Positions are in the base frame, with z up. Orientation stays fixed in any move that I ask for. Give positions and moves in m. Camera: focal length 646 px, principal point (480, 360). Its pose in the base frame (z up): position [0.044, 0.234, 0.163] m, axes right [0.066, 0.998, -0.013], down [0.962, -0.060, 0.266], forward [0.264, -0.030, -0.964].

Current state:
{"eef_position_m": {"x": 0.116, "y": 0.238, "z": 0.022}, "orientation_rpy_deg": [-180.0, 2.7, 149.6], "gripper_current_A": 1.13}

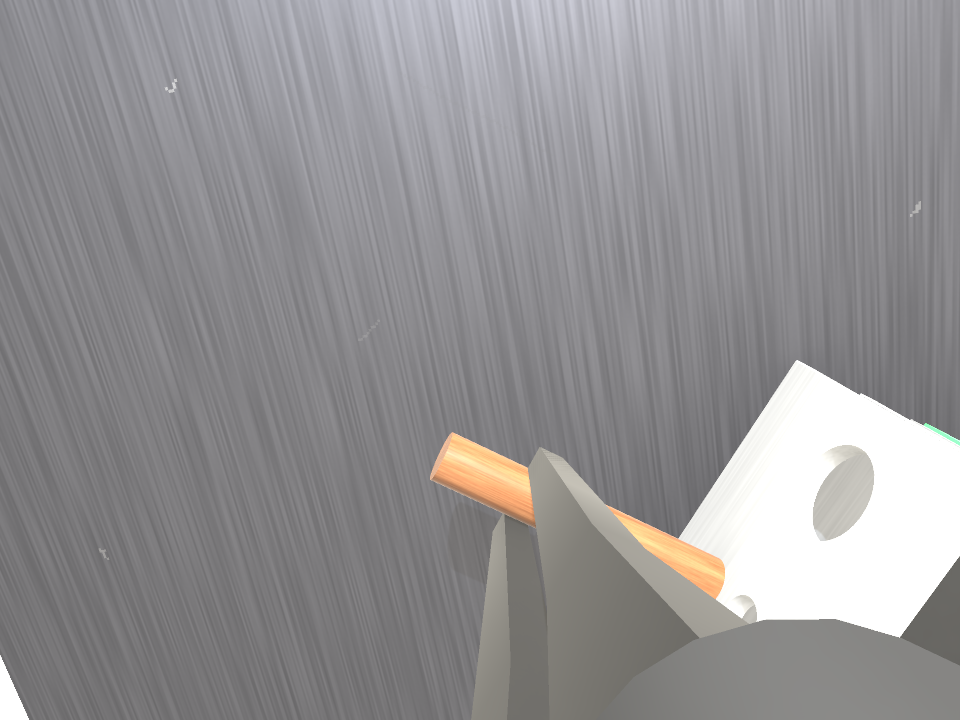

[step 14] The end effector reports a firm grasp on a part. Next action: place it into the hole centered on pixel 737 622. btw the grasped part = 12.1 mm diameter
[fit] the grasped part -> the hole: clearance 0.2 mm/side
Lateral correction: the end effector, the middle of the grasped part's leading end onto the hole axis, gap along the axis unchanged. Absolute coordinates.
{"x": 0.115, "y": 0.239, "z": 0.039}

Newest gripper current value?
1.13 A

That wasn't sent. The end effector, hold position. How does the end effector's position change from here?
{"x": 0.000, "y": 0.000, "z": 0.000}
